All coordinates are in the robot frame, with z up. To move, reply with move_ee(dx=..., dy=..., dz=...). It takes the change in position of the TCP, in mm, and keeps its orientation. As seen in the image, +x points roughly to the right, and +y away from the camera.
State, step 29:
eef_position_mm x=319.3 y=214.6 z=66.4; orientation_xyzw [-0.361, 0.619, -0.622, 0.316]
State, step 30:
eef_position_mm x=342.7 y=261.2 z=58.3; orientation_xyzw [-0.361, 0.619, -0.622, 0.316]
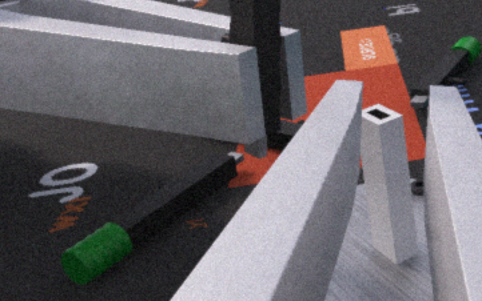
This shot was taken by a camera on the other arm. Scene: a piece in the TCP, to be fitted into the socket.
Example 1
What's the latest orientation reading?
[-0.361, 0.619, -0.622, 0.316]
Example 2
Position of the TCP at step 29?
x=319.3 y=214.6 z=66.4
